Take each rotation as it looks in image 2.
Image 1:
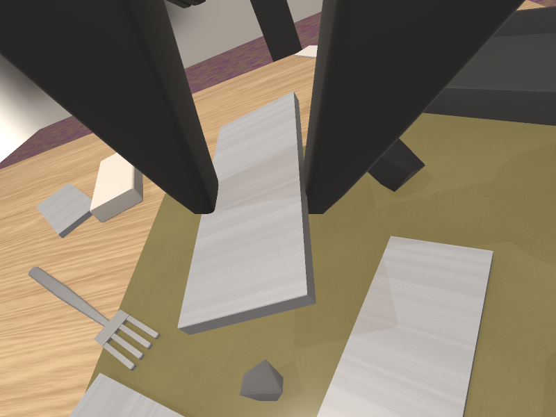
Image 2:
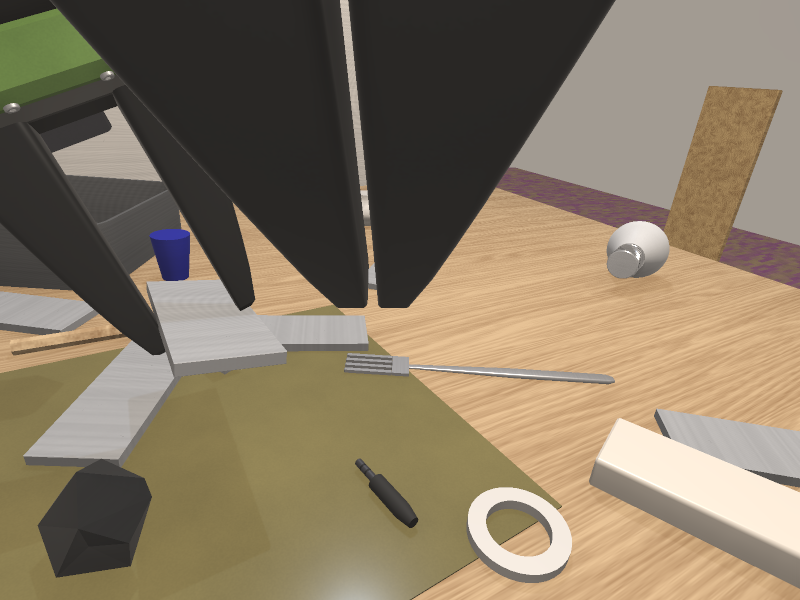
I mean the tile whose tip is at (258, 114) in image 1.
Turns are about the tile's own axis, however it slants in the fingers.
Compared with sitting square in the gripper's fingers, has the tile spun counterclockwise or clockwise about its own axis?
Clockwise
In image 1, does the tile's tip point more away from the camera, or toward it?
Away
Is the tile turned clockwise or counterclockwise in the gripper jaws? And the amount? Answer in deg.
Clockwise, 28°
